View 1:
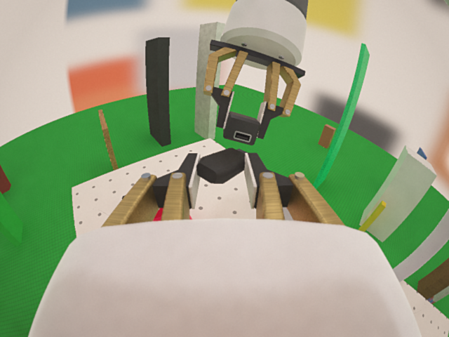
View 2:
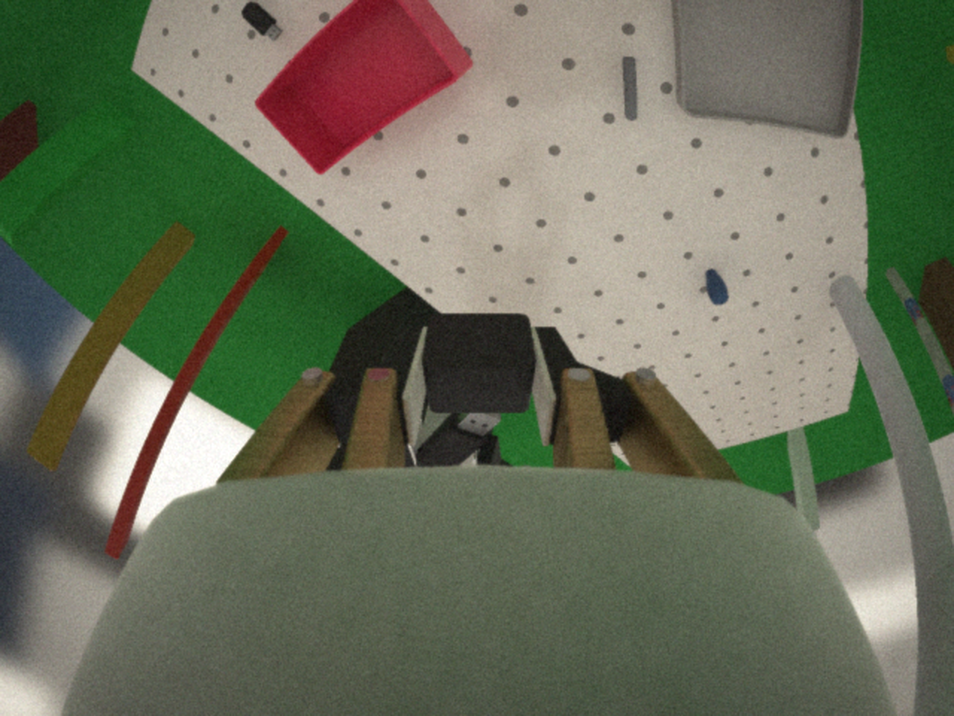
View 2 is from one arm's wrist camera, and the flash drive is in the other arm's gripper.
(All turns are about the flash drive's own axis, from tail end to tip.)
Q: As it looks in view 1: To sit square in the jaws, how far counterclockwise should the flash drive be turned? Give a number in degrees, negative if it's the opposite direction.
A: +19

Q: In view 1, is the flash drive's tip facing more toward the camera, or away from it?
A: away

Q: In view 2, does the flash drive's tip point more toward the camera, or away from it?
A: toward
